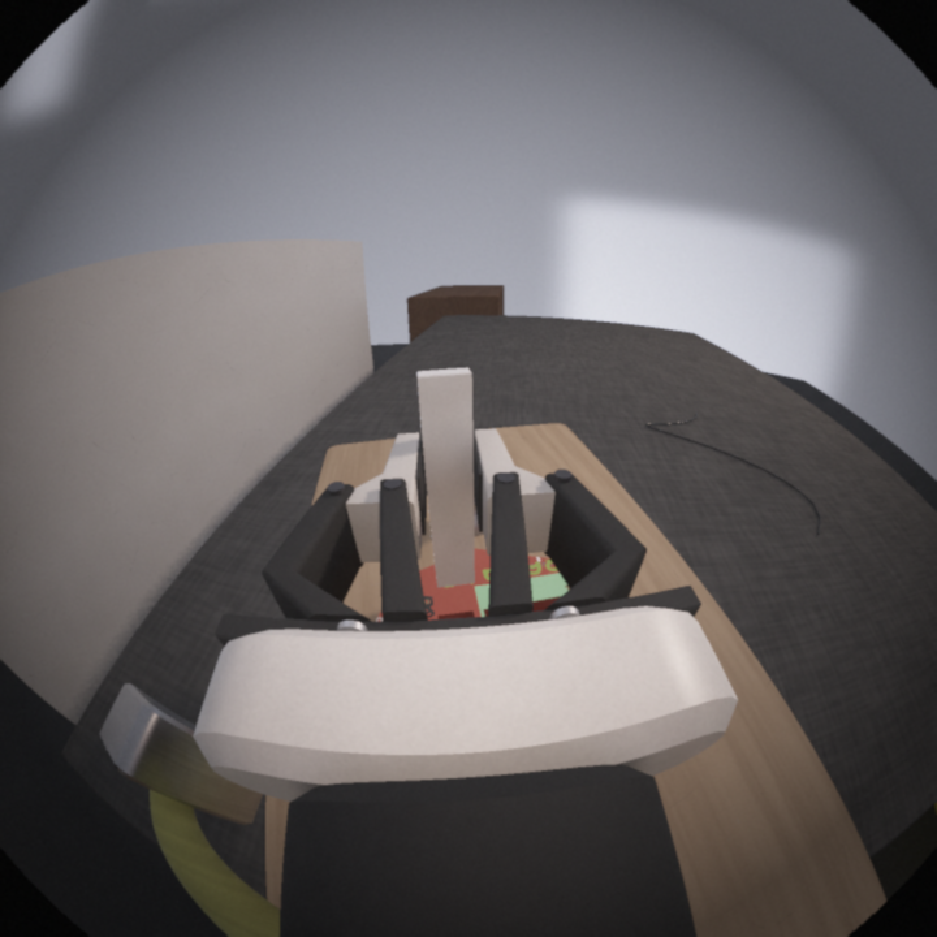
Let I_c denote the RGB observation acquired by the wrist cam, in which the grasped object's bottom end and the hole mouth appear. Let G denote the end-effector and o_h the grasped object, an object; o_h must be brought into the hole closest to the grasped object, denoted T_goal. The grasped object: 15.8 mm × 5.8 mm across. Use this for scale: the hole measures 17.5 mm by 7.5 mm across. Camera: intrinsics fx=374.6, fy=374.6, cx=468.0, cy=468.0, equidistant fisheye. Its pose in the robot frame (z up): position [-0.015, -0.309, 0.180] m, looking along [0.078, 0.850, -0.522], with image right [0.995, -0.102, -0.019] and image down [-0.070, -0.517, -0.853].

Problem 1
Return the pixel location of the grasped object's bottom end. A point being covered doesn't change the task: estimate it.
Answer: [455, 580]
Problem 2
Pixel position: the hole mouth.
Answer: [456, 619]
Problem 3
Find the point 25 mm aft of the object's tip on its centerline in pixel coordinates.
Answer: [452, 537]
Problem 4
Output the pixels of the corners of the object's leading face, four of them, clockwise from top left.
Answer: [437, 578], [471, 574], [473, 583], [438, 587]
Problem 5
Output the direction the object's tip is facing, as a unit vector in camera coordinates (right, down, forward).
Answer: [0.02, 0.85, 0.52]
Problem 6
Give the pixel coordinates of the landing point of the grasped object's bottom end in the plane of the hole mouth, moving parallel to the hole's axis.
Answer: [457, 619]
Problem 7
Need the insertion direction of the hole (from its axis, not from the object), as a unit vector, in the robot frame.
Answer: [0.00, 0.00, -1.00]
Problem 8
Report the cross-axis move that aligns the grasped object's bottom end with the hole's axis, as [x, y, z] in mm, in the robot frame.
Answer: [-0.6, 0.3, 0.0]
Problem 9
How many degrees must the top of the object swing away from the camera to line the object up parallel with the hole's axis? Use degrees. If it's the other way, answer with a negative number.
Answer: -0.2
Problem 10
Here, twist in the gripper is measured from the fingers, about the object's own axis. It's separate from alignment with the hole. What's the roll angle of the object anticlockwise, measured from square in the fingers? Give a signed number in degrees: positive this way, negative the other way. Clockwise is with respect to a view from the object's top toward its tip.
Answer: 4.9
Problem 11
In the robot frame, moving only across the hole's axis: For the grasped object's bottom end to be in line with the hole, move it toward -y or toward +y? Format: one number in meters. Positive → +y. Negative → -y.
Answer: 0.0003
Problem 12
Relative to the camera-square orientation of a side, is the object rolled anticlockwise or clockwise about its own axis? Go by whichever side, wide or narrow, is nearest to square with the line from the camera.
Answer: Anticlockwise
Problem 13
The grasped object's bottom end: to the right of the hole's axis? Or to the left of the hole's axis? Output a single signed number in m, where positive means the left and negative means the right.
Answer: -0.0006
